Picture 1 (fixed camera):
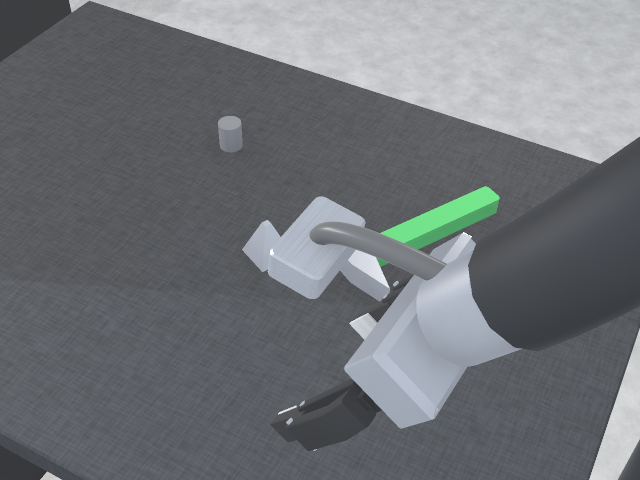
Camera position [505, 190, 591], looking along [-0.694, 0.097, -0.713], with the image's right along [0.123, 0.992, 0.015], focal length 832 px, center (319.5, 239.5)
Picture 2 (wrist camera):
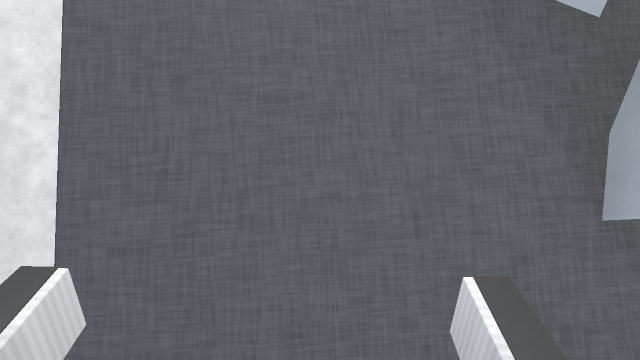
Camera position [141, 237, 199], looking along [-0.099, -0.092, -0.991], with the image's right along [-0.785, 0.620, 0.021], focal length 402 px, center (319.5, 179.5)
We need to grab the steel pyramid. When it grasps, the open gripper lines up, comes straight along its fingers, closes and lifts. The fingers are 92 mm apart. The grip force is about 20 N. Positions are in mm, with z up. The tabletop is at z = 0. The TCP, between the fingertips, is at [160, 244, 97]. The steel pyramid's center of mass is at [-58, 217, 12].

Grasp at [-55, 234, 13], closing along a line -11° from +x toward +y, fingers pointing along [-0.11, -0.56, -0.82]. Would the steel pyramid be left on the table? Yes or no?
Yes
